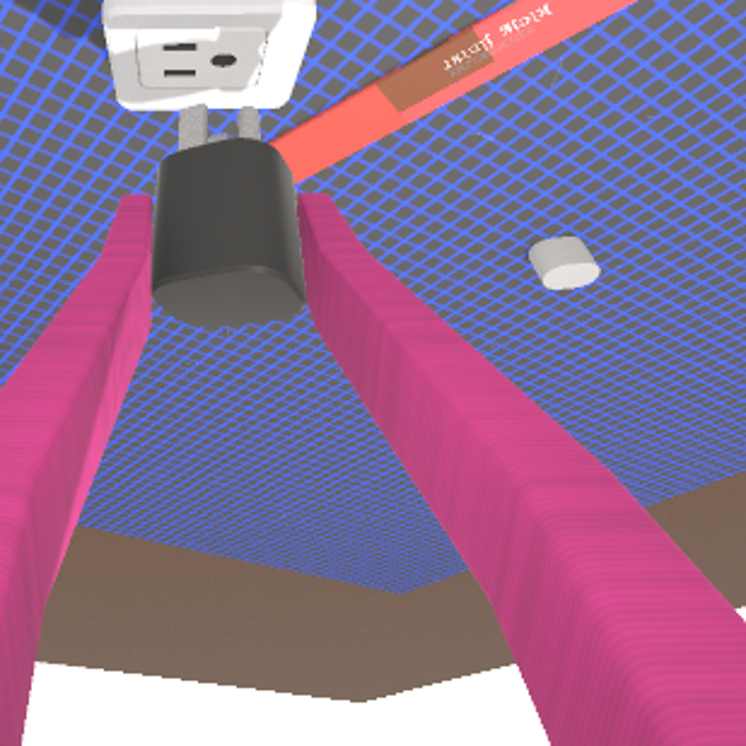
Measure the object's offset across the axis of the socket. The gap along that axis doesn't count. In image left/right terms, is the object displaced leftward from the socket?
No

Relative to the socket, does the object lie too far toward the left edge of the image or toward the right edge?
It lies too far toward the right edge.

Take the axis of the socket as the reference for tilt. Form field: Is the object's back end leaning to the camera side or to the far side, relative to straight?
The back end leans 12° to the camera side.

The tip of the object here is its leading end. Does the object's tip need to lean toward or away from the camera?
It needs to lean toward the camera.

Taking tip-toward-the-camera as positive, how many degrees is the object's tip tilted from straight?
-12 degrees

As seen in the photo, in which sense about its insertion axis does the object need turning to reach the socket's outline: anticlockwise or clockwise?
clockwise

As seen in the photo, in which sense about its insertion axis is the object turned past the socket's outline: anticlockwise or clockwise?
anticlockwise

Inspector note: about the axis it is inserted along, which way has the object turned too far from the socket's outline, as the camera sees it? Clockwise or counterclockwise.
counterclockwise

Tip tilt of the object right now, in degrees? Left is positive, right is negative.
-2°

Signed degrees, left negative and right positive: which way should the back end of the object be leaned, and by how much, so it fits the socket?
+2°

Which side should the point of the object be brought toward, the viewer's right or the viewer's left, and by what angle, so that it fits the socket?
The viewer's left, 2°
